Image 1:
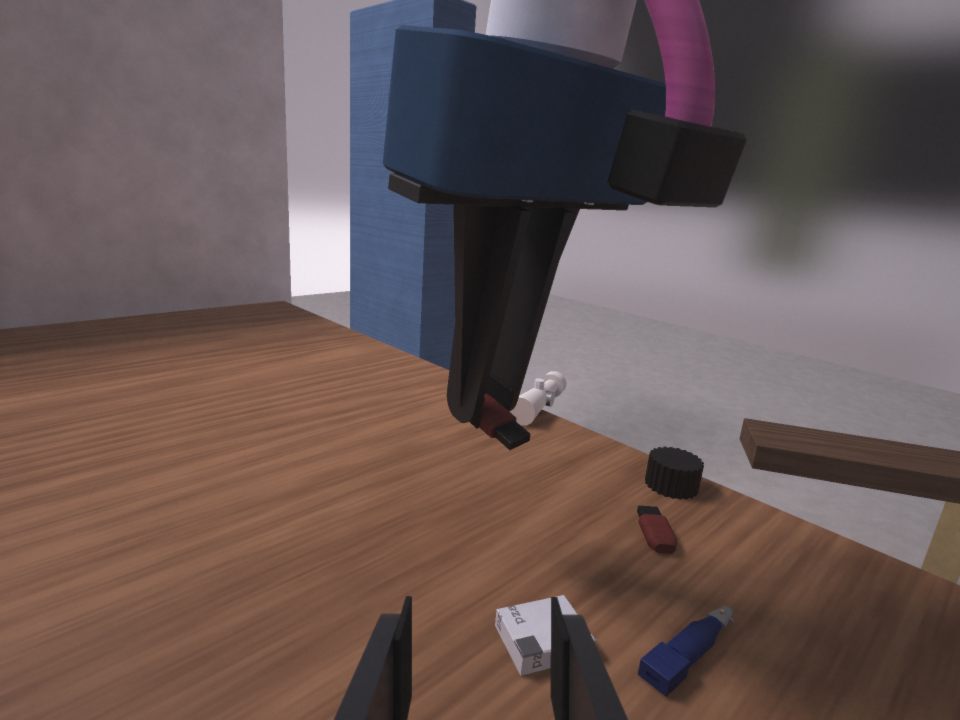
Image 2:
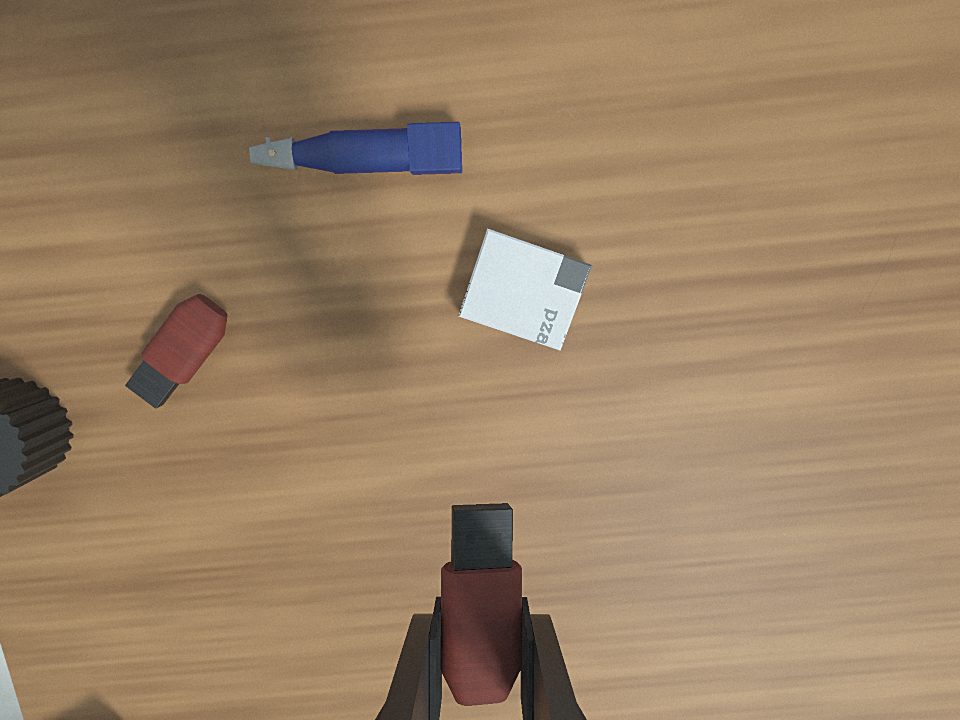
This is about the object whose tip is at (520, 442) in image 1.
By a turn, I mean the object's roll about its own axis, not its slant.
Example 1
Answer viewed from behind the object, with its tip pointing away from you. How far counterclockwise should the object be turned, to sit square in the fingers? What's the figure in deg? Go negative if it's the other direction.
9
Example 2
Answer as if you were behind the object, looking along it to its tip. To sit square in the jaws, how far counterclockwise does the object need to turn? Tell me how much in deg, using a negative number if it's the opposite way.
9
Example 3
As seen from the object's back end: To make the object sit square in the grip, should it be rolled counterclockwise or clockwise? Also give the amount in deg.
9° counterclockwise
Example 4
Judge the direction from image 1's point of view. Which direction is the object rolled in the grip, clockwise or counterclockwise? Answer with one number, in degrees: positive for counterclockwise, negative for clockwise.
9
